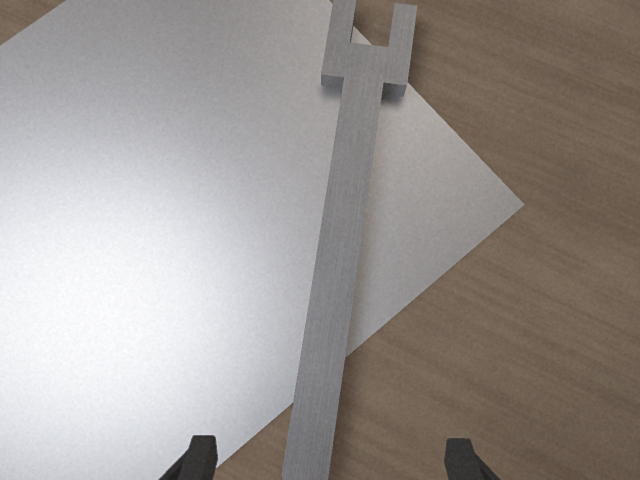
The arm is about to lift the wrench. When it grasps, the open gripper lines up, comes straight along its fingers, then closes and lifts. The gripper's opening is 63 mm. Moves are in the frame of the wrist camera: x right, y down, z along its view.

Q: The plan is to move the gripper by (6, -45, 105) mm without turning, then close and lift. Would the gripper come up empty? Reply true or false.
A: true
